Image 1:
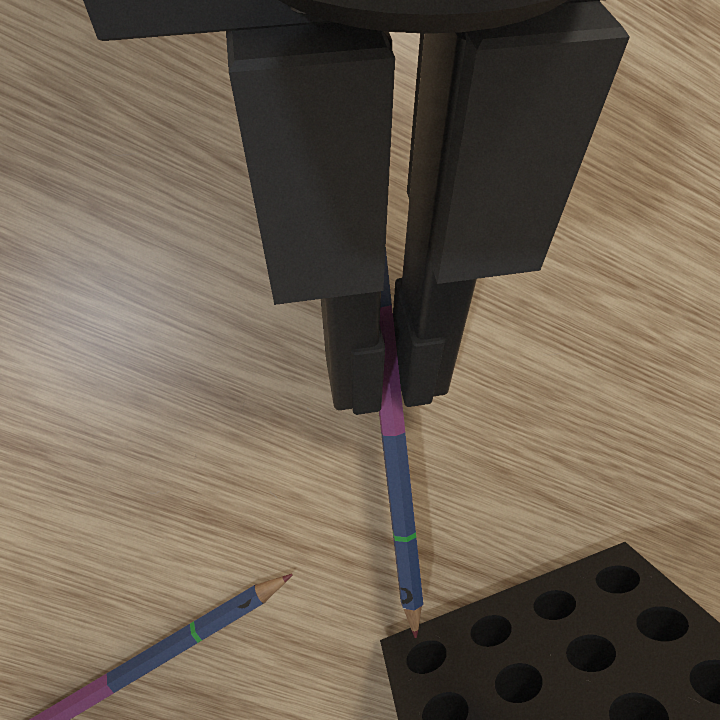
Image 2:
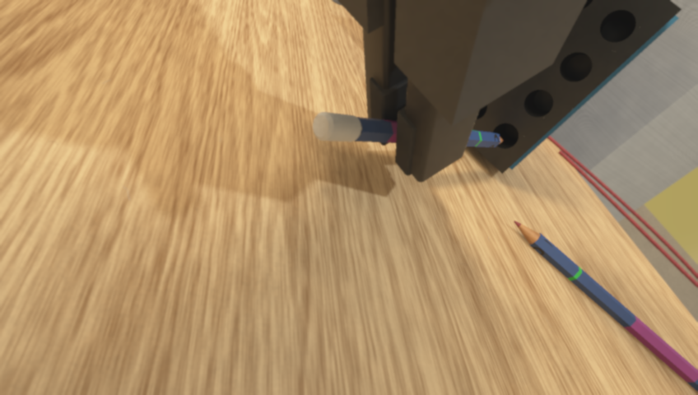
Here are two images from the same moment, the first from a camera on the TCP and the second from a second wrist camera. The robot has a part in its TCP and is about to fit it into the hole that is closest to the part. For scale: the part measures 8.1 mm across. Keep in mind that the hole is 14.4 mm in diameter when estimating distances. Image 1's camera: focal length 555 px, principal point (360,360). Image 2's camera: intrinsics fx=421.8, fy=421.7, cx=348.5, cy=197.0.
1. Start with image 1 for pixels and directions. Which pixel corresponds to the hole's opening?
(426,656)
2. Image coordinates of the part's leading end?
(415,637)
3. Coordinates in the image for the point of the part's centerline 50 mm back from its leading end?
(400,502)
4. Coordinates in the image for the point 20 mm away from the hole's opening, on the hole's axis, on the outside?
(407,608)
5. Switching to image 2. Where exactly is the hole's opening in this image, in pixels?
(505,136)
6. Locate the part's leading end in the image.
(502,140)
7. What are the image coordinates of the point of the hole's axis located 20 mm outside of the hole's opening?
(497,140)
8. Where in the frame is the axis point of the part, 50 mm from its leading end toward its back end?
(463,137)
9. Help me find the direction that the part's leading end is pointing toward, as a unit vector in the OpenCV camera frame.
[0.63, -0.08, 0.77]
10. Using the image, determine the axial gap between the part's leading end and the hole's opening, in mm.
7.7 mm
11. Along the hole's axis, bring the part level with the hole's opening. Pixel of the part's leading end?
(505,138)
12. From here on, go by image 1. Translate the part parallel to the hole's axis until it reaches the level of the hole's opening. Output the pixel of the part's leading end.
(422,655)
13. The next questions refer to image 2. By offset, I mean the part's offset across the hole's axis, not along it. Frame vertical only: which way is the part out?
Toward the bottom
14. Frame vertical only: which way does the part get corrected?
Toward the top
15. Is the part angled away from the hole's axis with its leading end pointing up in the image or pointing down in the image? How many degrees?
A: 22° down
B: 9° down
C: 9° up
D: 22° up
B
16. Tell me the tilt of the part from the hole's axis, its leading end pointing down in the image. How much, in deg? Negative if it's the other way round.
+9
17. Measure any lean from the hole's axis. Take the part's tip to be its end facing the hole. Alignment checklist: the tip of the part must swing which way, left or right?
left
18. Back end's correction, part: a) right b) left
a
